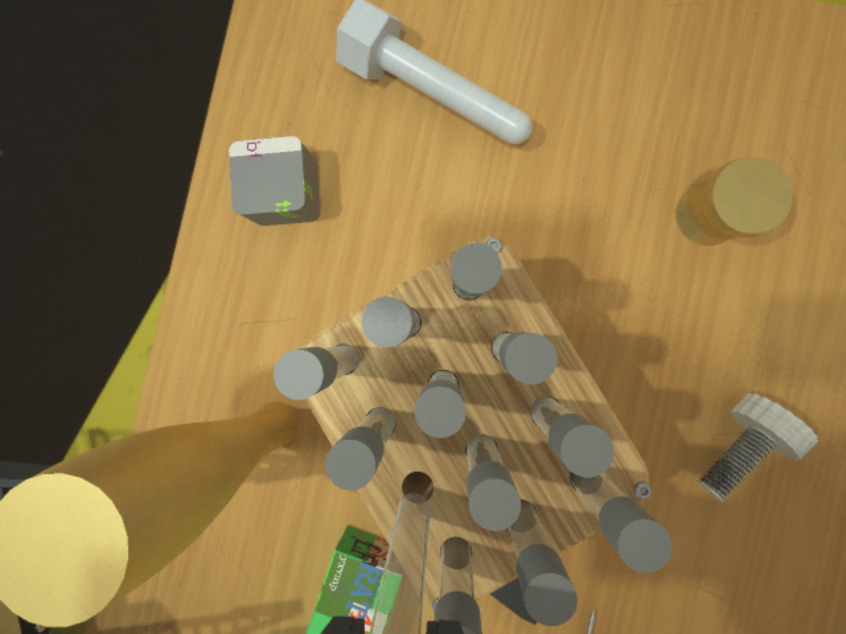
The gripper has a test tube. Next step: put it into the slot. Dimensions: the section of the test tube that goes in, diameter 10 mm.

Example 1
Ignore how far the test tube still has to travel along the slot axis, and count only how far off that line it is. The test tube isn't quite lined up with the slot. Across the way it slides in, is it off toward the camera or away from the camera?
away
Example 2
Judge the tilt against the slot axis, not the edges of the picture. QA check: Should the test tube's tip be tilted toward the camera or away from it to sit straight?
The tip should be tilted 2.5° away from the camera.
